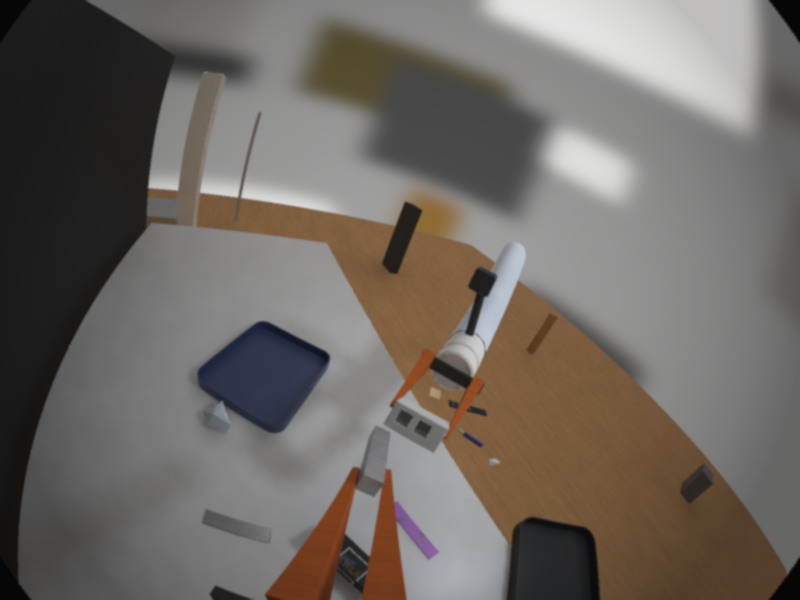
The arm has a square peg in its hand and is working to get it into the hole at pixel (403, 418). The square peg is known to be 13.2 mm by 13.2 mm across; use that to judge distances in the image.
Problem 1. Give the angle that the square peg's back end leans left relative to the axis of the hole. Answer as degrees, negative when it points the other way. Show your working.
Tip at (379, 434)
50 mm back along its center line: (372, 467)
If it were straight, that would be at (361, 450)
The difference has a component of 10.2 px right
At about 1.47 px/mm, that's 10.2 / 1.47 = 6.9 mm
Its back end leans asin(6.9 / 50) = 8° that way, so its tip points left
Answer: -8
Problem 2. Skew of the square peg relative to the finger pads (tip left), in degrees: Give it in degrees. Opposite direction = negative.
0
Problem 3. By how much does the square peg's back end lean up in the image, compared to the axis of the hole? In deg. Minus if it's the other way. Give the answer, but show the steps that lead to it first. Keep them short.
Tip at (379, 434)
50 mm back along its center line: (372, 467)
If it were straight, that would be at (361, 450)
The difference has a component of 17.5 px down in the image
At about 1.39 px/mm, that's 17.5 / 1.39 = 12.6 mm
Its back end leans asin(12.6 / 50) = 15° that way, so its tip points up in the image
Answer: -15
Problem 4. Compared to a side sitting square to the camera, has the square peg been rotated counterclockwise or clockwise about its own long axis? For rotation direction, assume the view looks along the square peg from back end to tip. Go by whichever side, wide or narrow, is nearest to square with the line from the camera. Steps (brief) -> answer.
Across its tip, its midline runs from (372, 431) to (386, 438)
Square to the camera, that would run from (371, 433) to (387, 436)
So it's rolled about 17° clockwise
Answer: clockwise
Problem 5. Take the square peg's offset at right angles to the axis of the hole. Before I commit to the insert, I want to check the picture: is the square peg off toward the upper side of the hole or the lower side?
It's off toward the lower side in the picture.
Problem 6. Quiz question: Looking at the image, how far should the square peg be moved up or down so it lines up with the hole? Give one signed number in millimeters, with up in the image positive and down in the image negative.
+6.2 mm
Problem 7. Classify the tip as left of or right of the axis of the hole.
left
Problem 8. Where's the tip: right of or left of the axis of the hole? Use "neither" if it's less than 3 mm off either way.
left
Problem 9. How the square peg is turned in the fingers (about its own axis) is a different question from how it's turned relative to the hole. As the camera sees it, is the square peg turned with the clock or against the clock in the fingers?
with
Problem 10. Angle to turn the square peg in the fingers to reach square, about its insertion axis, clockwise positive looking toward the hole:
-27°
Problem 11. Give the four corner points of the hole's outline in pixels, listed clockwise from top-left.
(400, 409), (413, 416), (406, 427), (394, 420)
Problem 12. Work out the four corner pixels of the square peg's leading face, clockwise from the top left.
(375, 425), (390, 432), (383, 444), (368, 437)
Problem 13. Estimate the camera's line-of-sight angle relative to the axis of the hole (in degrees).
13°
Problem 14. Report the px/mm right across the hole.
1.0
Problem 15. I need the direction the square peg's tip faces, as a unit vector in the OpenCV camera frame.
[0.03, -0.02, 1.00]
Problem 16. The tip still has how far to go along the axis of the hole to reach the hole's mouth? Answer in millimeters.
Hard to tell when looking along the axis: probably 27 to 58 mm. A side view would help.
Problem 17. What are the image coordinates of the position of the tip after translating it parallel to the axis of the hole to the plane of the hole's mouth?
(391, 424)
